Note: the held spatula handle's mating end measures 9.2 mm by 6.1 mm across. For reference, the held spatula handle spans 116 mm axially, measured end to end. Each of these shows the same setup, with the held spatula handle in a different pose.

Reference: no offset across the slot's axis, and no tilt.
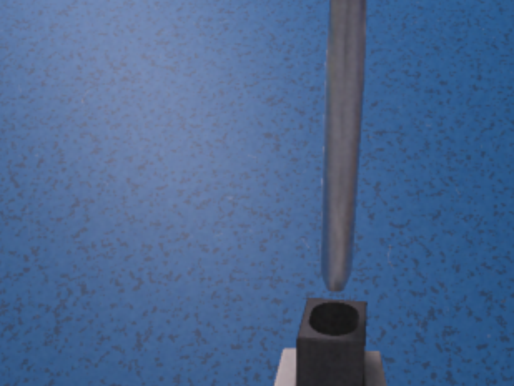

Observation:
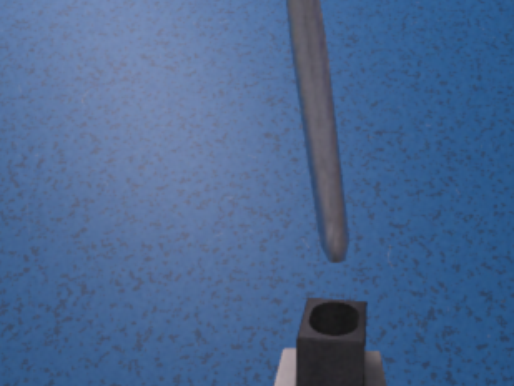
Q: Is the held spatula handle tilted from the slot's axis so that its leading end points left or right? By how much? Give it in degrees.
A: 9.3° right
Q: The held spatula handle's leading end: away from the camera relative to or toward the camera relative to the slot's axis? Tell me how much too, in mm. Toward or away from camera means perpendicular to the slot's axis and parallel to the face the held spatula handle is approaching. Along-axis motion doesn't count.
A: 8.1 mm away
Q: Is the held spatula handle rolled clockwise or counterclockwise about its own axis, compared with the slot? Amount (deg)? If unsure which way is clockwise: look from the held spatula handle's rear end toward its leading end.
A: 5.3° counterclockwise
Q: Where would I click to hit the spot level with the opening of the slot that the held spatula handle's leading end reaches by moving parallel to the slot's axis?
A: [335, 298]

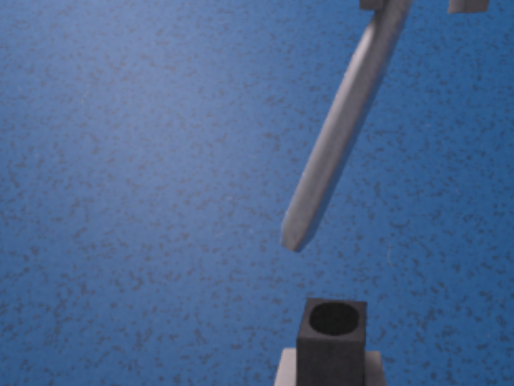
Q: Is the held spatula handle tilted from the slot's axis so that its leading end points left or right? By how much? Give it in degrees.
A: 23.0° left
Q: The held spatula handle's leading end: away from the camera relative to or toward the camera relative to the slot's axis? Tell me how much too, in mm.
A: 7.8 mm away
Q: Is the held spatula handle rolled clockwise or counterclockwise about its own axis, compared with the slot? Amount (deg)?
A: 16.6° clockwise
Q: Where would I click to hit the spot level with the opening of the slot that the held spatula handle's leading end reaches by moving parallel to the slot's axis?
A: [290, 298]

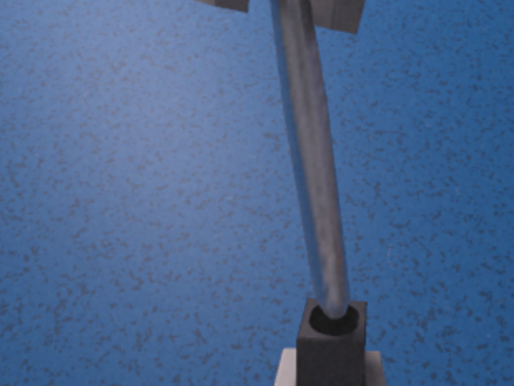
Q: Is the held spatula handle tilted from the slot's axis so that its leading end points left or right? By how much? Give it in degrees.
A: 9.2° right
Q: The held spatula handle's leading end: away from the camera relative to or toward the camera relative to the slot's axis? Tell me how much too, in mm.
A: 2.9 mm toward
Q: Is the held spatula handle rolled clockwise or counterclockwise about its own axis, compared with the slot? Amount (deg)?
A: 27.9° counterclockwise
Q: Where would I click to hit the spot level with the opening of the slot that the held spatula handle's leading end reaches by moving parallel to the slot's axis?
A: [333, 325]

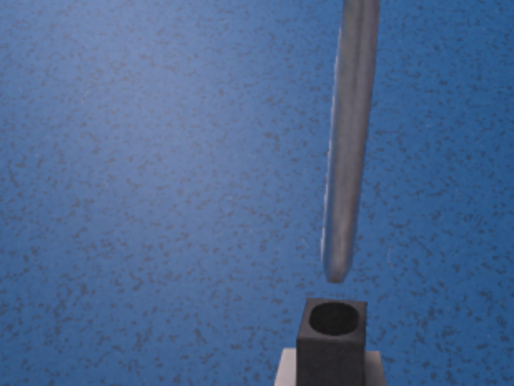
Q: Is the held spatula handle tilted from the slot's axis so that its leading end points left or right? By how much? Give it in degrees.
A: 2.6° left
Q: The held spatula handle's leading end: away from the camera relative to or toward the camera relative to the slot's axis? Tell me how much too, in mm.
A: 2.3 mm away
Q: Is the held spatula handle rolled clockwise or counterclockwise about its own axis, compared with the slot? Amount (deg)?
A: 8.1° counterclockwise
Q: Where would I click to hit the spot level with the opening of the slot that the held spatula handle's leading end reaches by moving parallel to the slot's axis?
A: [333, 312]
